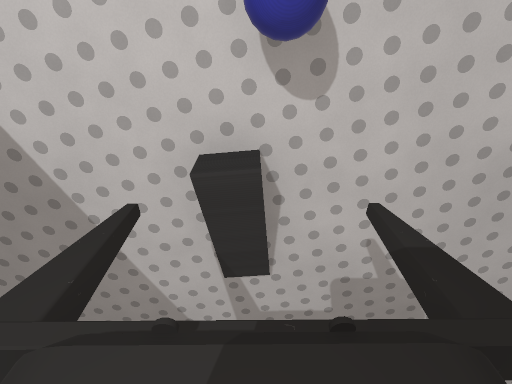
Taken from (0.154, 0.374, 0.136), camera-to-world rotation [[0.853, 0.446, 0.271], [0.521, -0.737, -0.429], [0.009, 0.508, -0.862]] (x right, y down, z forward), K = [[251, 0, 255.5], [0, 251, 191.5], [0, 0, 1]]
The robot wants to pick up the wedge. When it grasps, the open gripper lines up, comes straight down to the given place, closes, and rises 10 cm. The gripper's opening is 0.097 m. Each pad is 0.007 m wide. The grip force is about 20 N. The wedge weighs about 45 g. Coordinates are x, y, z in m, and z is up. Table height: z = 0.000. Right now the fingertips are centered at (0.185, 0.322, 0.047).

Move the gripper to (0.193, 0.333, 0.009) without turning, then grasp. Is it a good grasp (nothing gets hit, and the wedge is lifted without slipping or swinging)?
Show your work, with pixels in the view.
Open fingertips: (187, 160) and (365, 160)
Their height above the table: 0.009 m
Way in: clear.
The fingers overlap it by 0.017 m from their tips.
They meet a corner or a slope.
That's too steep for friction to hold.
Answer: No.
